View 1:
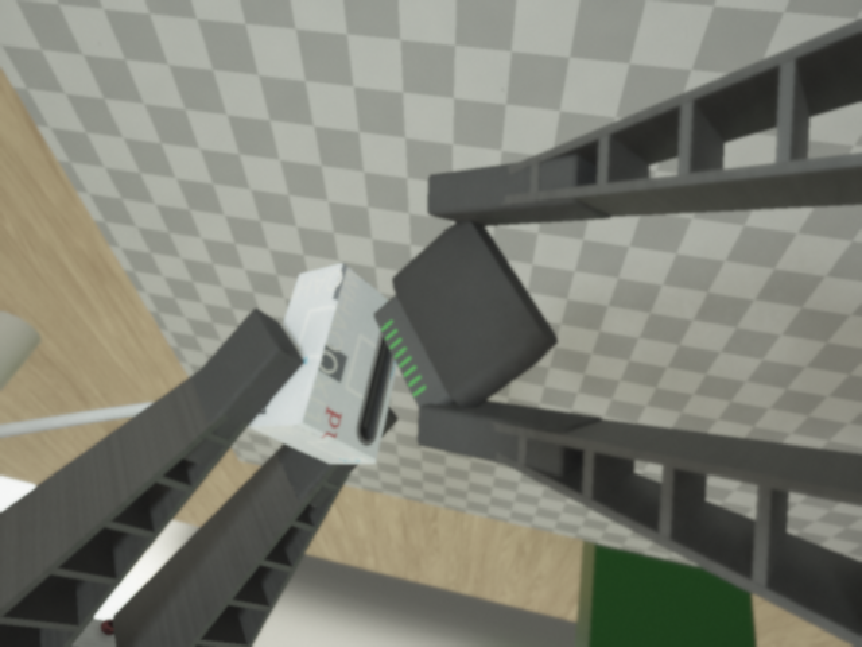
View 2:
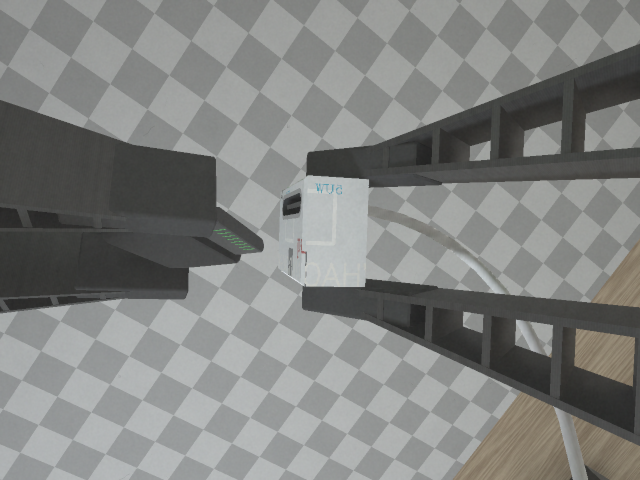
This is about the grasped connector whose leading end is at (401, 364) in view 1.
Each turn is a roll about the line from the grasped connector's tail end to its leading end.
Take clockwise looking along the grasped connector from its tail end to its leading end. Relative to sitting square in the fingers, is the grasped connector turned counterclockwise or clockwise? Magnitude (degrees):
11 deg clockwise

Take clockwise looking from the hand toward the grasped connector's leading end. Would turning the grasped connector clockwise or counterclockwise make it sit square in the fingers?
Counterclockwise

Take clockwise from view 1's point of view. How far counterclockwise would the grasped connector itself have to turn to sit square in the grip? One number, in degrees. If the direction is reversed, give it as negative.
11

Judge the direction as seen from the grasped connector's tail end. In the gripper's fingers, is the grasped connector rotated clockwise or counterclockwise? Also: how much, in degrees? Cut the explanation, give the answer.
11 deg clockwise

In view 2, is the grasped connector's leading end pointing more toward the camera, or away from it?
Toward
